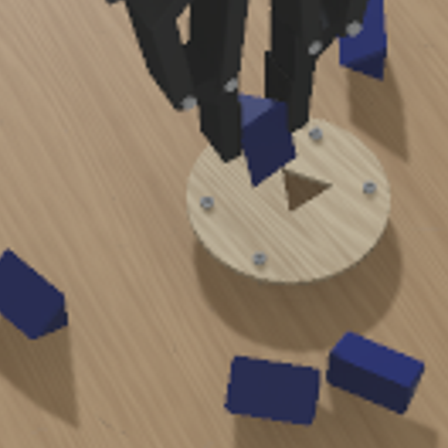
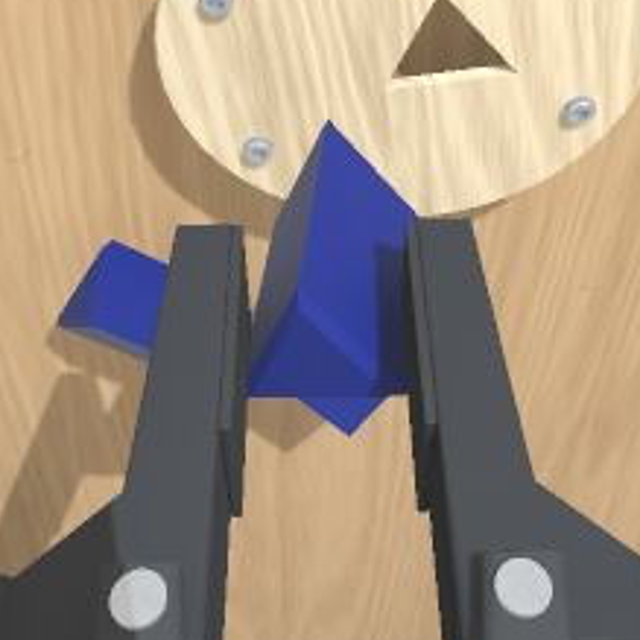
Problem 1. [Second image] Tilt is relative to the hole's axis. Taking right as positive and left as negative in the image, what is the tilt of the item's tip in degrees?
7°
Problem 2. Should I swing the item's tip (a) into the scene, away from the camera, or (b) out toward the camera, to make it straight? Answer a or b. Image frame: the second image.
b
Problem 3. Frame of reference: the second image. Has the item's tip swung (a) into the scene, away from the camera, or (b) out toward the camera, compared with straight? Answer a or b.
a
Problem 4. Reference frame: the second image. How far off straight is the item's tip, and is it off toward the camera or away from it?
8°, away from the camera
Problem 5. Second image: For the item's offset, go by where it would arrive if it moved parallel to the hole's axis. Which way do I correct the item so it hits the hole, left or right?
right
